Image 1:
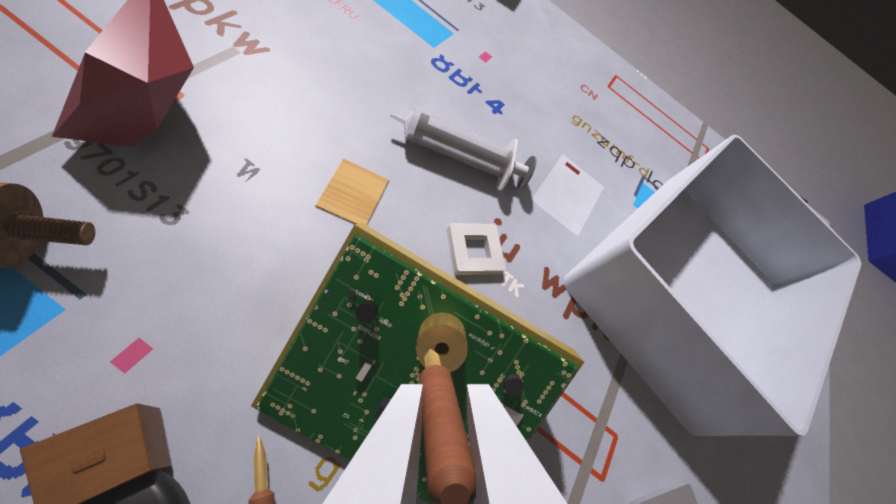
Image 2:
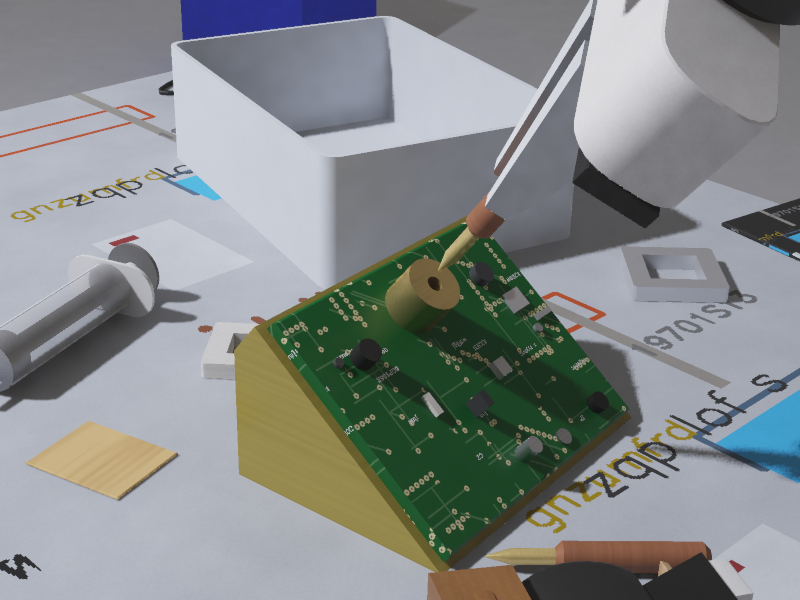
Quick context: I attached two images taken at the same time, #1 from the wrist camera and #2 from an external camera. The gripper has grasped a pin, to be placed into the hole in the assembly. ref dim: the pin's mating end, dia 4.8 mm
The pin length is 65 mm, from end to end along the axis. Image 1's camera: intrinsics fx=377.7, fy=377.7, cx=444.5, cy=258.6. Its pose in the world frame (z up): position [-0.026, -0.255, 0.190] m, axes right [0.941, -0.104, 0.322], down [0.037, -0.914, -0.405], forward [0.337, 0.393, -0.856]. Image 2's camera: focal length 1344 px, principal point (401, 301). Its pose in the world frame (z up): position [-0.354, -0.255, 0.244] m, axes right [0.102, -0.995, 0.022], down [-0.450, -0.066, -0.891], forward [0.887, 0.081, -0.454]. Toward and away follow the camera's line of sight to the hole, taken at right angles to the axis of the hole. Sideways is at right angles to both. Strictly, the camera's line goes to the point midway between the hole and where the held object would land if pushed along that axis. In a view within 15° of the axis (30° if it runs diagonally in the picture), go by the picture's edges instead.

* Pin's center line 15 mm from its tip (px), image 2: (466, 240)
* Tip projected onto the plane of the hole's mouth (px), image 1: (431, 340)

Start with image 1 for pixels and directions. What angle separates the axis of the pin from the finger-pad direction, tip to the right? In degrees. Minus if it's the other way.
-5.9
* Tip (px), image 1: (430, 350)

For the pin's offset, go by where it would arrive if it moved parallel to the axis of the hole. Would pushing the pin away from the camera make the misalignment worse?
No
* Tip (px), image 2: (438, 270)
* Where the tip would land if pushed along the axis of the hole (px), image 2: (423, 286)
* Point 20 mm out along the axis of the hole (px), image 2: (469, 248)
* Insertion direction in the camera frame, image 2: [-0.51, 0.52, 0.69]

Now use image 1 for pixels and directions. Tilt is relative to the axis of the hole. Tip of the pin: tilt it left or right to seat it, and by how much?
Right by 5.9°

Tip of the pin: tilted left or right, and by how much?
Left by 5.9°
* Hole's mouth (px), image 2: (434, 283)
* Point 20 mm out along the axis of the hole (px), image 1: (441, 374)
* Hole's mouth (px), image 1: (441, 349)
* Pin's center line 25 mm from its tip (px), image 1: (436, 385)
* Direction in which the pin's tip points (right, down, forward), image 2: [-0.52, 0.59, 0.62]

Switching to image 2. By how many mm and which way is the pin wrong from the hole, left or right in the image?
2 mm left
